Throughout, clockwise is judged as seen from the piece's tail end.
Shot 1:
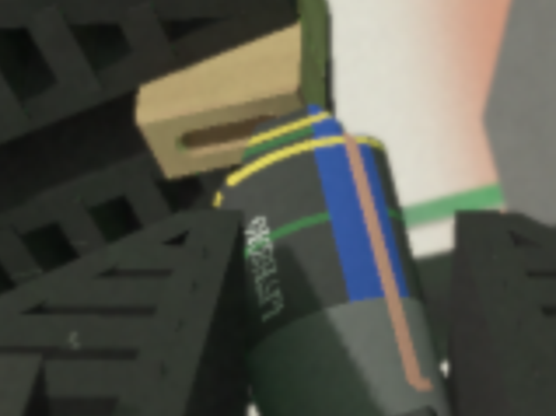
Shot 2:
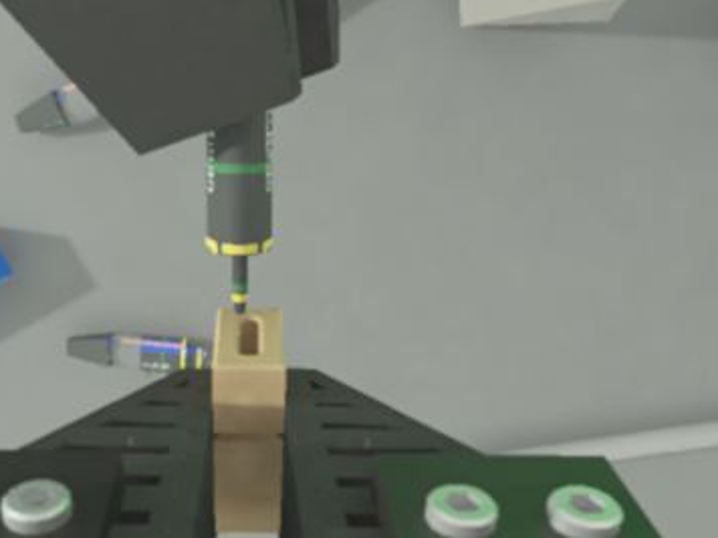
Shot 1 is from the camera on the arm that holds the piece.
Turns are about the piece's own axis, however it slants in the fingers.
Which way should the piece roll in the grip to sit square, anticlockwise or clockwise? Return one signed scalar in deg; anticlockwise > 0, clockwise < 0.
-16.9
